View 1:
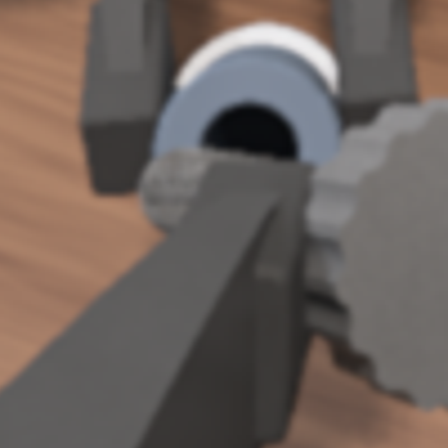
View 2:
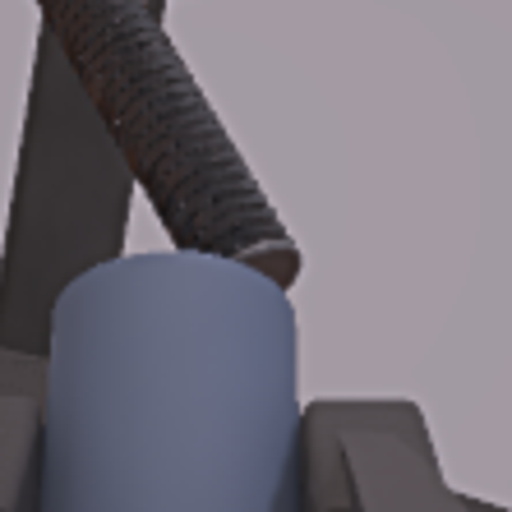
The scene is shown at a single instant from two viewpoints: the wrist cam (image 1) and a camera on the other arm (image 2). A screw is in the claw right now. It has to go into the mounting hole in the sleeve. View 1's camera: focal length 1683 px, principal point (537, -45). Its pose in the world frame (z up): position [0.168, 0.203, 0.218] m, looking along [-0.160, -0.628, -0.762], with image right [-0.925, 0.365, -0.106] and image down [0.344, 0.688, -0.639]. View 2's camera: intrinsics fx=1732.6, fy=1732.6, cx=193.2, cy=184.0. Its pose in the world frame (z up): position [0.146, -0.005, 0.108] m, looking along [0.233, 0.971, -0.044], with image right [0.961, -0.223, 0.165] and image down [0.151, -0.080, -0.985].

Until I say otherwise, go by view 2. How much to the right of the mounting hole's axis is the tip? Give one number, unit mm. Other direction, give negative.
5.8
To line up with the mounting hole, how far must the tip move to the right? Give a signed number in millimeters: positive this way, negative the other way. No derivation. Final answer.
-5.8
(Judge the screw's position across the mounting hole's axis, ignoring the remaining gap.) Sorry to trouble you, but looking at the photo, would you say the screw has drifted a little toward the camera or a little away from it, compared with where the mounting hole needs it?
away
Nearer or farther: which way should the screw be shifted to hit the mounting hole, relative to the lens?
Nearer
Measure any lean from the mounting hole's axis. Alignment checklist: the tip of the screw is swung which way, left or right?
right
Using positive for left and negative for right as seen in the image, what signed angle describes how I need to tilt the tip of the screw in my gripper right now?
25°
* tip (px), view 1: (181, 191)
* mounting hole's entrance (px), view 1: (249, 151)
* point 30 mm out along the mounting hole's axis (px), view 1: (231, 196)
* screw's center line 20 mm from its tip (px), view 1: (275, 213)
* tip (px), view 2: (256, 283)
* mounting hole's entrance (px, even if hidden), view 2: (174, 319)
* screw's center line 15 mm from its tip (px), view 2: (170, 137)
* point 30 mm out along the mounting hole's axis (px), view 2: (181, 6)
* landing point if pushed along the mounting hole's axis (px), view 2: (257, 339)
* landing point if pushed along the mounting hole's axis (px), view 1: (186, 184)
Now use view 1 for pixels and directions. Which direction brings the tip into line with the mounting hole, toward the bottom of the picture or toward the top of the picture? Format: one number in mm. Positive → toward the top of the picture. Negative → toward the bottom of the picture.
2.9
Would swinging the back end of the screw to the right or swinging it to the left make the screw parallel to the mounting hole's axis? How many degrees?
25° left
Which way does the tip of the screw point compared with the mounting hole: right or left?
Left
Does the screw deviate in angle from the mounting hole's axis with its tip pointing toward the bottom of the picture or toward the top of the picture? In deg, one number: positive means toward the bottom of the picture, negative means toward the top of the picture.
2
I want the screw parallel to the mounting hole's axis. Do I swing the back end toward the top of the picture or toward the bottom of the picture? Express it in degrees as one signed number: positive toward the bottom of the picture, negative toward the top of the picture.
2
